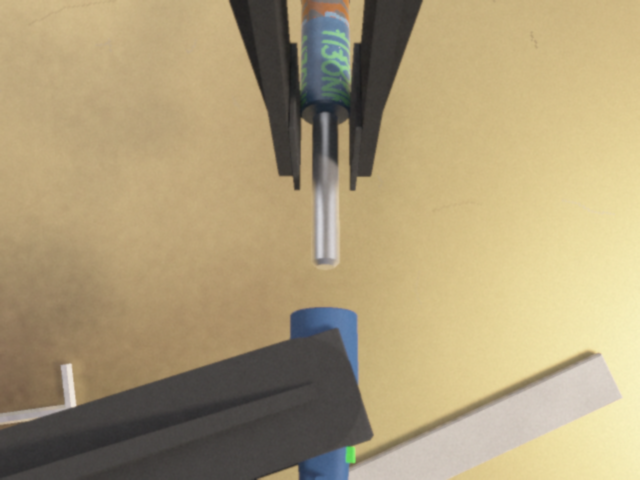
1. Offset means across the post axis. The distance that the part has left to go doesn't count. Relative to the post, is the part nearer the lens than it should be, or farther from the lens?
Nearer
